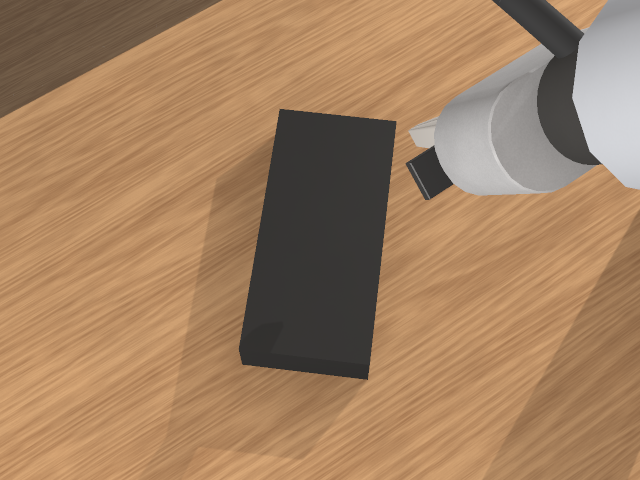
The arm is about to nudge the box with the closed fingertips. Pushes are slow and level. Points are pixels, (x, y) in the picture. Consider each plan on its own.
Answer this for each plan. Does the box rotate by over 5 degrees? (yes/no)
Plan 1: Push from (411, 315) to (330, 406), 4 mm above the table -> yes
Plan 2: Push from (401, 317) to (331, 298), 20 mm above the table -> yes
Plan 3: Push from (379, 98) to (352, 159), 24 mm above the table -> no
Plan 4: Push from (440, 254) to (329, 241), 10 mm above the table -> no
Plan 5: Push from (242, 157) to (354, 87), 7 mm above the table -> yes
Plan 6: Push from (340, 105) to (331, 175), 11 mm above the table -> no
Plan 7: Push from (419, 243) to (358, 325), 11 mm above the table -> yes
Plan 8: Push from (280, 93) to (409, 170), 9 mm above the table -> yes
